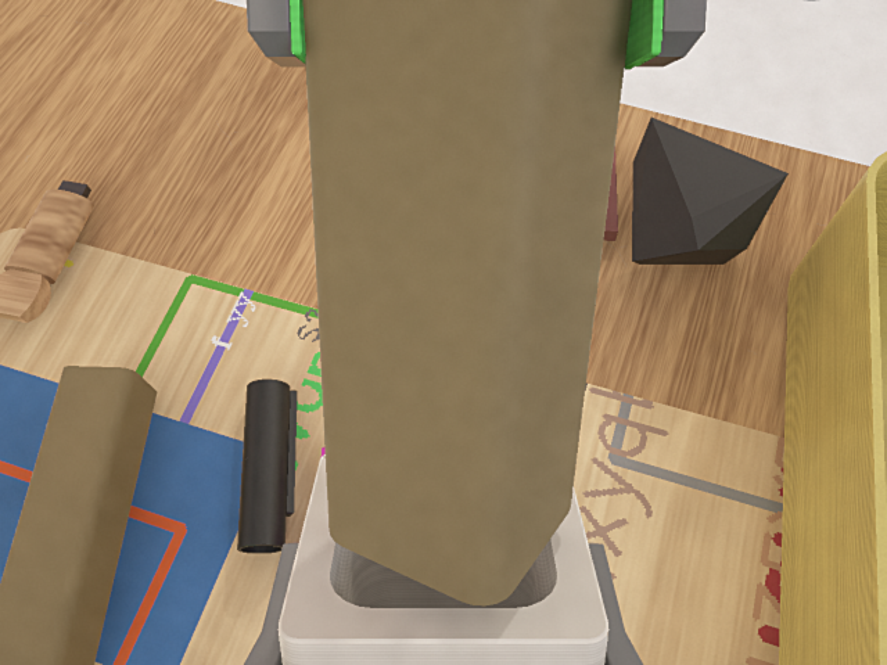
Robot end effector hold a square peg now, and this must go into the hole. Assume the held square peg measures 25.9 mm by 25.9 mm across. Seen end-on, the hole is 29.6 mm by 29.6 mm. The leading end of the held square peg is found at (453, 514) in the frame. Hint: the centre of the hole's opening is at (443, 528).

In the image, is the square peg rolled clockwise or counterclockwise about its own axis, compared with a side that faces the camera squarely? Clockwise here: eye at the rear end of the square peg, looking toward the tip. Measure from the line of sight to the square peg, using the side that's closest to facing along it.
Clockwise
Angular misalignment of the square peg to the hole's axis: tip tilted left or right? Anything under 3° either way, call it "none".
none
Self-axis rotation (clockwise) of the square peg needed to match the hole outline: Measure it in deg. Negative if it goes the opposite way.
-31
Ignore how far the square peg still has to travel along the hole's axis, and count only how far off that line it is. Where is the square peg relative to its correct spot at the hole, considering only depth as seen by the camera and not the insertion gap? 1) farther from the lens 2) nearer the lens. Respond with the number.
2
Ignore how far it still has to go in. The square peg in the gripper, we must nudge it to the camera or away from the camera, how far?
Away from the camera, 3.5 mm.
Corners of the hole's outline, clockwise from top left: (350, 466), (536, 466), (563, 608), (323, 608)
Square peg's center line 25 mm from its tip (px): (459, 346)
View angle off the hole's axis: 50°
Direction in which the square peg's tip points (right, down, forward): [-0.03, 0.90, 0.43]
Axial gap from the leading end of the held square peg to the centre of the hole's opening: 5.3 mm
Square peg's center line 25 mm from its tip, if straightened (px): (454, 346)
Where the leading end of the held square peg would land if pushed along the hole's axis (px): (453, 545)
